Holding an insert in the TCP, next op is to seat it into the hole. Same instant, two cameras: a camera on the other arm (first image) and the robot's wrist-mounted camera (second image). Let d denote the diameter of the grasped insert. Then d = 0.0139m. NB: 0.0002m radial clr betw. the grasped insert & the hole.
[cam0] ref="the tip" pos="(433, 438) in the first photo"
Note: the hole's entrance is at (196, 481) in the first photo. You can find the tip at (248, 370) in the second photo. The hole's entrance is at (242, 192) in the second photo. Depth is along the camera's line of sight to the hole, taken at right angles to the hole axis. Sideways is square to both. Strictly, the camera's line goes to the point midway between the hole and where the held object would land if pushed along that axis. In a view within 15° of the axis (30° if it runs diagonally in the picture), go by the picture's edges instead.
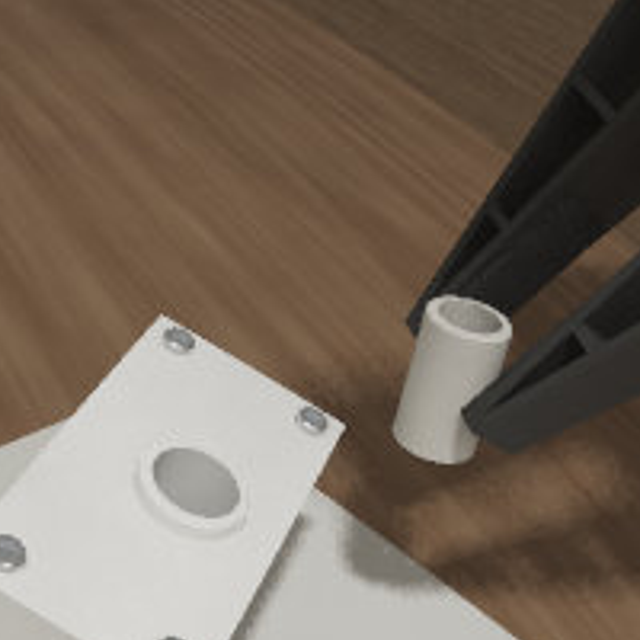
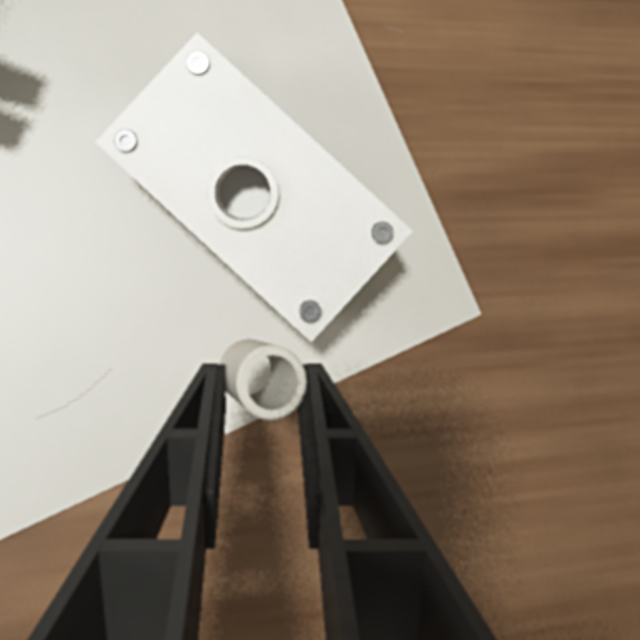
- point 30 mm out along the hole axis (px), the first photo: (279, 335)
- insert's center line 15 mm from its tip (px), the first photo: (457, 360)
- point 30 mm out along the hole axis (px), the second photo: (238, 193)
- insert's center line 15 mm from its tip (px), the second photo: (263, 377)
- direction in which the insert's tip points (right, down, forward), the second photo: [-0.22, 0.19, 0.96]
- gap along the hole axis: 10.4 mm
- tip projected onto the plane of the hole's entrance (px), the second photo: (249, 357)
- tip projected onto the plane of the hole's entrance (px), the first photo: (403, 480)

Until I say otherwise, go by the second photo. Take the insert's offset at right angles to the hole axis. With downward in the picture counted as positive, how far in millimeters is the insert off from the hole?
+40.5 mm

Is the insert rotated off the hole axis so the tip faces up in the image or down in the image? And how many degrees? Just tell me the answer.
10 degrees down

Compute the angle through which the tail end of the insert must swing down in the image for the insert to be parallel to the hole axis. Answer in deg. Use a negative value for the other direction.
10

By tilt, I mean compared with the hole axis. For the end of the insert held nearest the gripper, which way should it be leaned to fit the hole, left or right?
left

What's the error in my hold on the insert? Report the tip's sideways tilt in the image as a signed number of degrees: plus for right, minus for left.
-13°

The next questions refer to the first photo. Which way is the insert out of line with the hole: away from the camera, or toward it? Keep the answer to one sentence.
It is out of line away from the camera.

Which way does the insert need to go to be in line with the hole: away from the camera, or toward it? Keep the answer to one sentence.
It needs to go toward the camera.
